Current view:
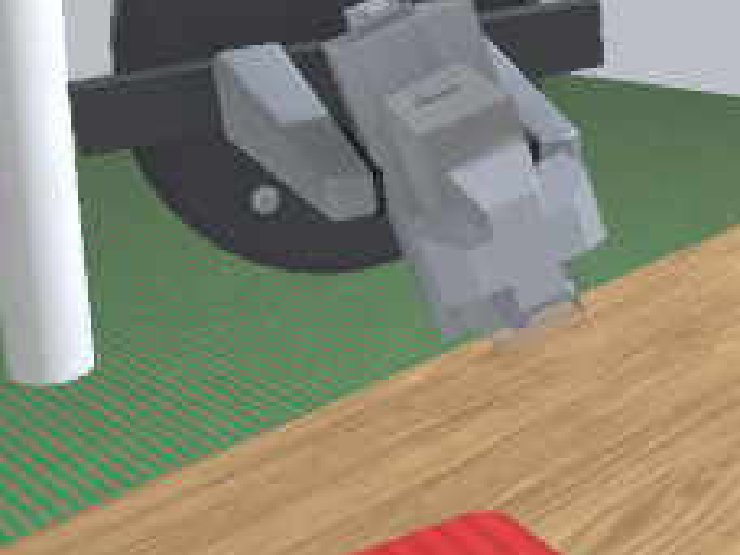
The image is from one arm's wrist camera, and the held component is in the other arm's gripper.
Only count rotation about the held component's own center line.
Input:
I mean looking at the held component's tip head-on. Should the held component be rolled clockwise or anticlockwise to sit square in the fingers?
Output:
Clockwise
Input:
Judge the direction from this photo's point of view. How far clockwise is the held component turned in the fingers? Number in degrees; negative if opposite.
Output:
-14
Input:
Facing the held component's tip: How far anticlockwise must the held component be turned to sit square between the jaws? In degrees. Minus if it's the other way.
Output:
-14
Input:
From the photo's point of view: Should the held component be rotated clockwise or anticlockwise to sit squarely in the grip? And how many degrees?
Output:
Clockwise, 14°
